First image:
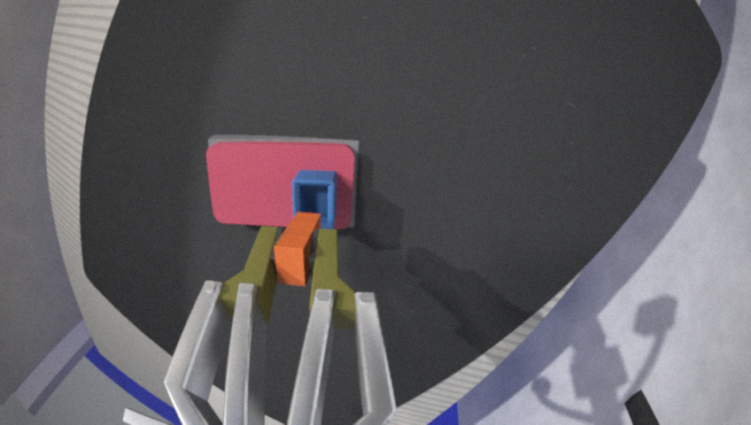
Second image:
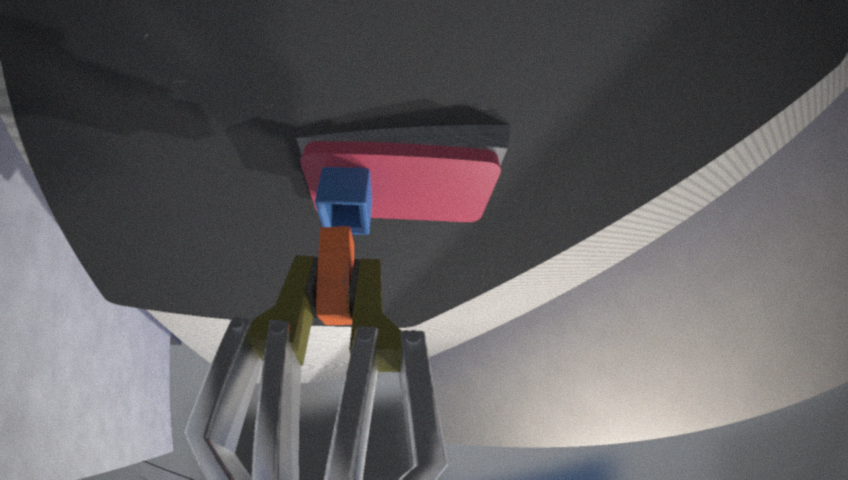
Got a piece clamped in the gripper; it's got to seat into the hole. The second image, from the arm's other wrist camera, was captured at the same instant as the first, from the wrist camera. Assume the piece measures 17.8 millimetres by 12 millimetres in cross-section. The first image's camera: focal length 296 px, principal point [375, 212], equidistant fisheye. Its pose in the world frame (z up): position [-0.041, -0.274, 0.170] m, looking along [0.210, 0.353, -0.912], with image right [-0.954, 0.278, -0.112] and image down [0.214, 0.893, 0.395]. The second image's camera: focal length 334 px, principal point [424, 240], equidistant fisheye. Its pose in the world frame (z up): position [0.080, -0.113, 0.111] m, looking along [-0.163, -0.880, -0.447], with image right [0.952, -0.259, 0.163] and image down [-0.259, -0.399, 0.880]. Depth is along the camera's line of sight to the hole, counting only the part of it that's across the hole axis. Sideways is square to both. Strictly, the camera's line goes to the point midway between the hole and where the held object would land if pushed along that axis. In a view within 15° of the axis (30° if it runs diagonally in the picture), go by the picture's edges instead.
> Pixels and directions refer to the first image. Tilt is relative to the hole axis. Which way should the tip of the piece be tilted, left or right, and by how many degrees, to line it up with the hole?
Left, 5 degrees
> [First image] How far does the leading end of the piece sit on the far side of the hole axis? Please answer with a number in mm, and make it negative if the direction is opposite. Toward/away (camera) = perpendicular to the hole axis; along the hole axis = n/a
+7.0
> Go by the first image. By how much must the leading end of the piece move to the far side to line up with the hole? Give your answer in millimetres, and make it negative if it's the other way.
-7.0
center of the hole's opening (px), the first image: [313, 205]
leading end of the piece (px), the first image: [309, 229]
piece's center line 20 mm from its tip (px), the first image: [299, 248]
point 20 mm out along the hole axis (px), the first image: [307, 222]
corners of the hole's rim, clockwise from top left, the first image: [298, 186], [327, 187], [327, 224], [299, 223]
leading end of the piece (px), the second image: [338, 236]
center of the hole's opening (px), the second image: [343, 219]
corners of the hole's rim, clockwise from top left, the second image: [323, 206], [357, 207], [361, 231], [330, 230]
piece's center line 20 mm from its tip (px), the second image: [336, 281]
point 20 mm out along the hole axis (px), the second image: [338, 259]
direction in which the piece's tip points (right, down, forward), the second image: [-0.08, -0.90, 0.43]
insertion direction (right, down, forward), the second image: [0.00, -0.88, 0.47]
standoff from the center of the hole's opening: 12.9 mm
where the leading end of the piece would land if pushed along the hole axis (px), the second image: [341, 210]
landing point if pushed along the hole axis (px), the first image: [313, 218]
